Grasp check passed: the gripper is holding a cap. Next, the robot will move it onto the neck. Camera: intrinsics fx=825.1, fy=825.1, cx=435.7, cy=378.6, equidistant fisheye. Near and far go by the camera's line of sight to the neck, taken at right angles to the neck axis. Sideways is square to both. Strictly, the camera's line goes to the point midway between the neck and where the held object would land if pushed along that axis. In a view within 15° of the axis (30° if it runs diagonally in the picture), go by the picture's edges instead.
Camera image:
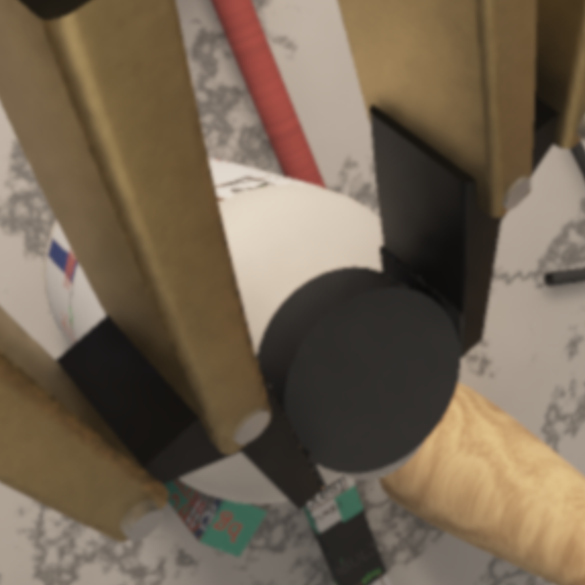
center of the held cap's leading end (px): [342, 356]
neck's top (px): [382, 415]
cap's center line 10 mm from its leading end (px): [373, 381]
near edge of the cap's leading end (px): [273, 311]
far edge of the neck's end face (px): [425, 441]
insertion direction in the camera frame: [-0.60, -0.33, 0.73]
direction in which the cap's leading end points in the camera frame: [-0.54, -0.38, 0.75]
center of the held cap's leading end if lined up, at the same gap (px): [389, 420]
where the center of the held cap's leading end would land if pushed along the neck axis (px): [335, 352]
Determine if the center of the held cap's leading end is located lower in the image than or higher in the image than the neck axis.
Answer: higher
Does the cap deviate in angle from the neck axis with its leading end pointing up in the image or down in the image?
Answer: up
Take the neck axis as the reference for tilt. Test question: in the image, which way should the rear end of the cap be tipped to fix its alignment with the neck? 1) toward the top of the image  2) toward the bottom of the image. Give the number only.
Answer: 1
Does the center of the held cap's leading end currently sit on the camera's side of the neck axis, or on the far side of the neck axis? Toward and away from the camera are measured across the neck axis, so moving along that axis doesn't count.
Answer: camera's side
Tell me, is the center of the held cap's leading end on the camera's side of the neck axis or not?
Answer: yes
